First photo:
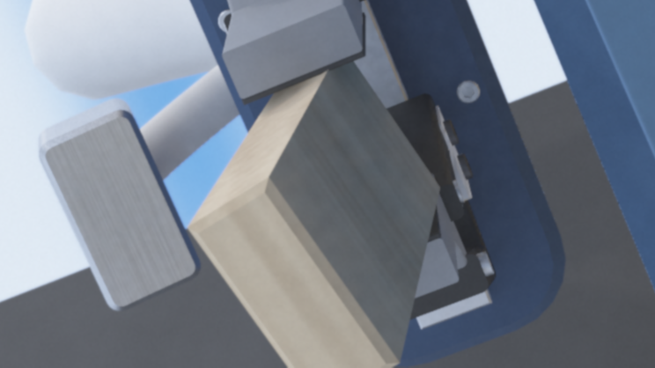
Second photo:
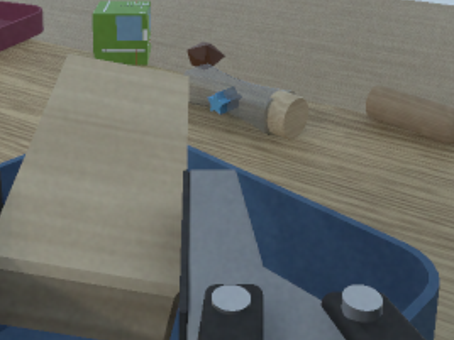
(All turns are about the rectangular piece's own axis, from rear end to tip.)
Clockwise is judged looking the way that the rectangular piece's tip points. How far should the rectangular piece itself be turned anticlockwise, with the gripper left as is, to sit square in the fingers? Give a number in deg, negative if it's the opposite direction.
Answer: 12
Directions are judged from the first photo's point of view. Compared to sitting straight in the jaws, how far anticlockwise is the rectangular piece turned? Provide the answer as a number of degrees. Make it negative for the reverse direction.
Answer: 12
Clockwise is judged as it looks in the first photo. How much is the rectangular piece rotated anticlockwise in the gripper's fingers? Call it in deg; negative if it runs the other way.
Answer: 12
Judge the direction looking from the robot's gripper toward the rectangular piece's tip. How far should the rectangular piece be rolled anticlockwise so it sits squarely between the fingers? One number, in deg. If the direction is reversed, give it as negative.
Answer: 12
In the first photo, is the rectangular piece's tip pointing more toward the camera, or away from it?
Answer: Toward
